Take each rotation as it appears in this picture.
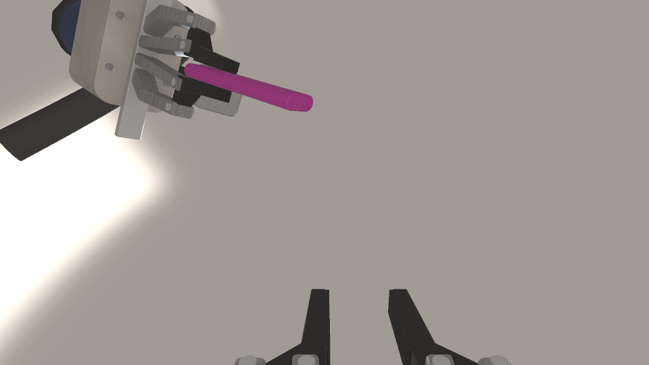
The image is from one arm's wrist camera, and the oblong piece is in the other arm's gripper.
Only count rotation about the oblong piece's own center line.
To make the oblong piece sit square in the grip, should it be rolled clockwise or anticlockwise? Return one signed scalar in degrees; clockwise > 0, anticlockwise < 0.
9
